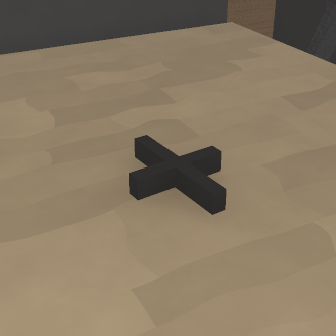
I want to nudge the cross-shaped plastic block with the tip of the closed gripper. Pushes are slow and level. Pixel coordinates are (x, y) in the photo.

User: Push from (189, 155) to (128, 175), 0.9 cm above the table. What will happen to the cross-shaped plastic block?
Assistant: It slides, and turns counterclockwise by about 40° (seen from above).
